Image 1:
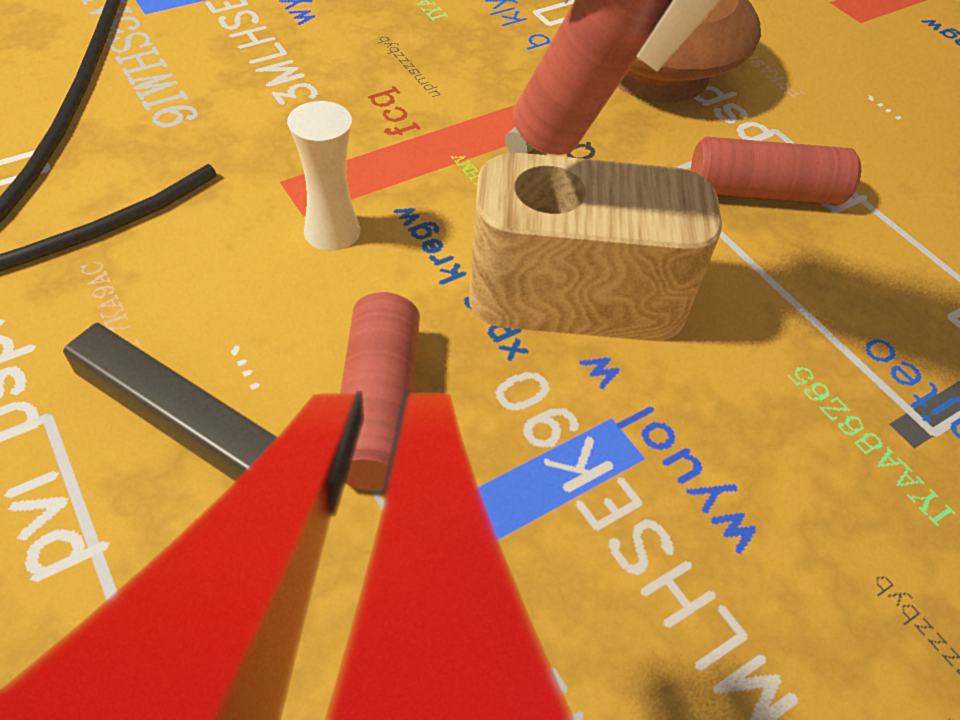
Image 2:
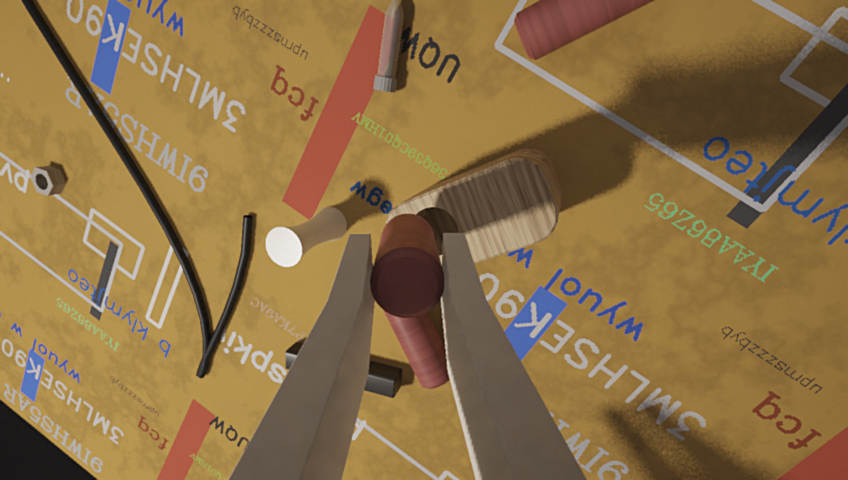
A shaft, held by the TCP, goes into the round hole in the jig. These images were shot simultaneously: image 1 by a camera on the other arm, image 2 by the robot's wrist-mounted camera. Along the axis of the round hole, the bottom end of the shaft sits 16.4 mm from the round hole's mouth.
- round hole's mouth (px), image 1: (550, 189)
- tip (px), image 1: (542, 131)
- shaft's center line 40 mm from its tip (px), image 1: (619, 8)
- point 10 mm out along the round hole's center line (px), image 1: (555, 160)
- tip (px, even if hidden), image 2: (407, 238)
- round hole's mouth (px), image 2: (433, 231)
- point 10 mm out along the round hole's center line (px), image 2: (426, 238)
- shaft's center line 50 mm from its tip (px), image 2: (407, 279)
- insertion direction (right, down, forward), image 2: [0.30, -0.27, 0.92]
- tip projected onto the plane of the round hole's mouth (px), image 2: (421, 227)
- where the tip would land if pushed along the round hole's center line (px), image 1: (535, 179)
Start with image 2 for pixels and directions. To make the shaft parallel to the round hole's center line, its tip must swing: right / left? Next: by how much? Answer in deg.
right, 19°
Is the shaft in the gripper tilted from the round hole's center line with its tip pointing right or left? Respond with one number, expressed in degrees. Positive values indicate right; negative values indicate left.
-19
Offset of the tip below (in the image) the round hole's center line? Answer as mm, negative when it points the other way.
-1.4
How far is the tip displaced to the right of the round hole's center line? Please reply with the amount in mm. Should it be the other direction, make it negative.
-5.2
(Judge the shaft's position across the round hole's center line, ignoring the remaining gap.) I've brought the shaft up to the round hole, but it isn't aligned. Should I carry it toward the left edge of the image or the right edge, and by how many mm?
The right edge, 5.2 mm
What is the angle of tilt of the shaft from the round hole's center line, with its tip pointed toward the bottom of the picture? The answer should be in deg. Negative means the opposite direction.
3
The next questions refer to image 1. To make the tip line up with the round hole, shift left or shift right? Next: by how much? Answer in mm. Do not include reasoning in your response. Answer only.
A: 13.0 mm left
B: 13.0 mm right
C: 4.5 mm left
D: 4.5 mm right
D
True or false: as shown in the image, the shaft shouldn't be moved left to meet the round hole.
True
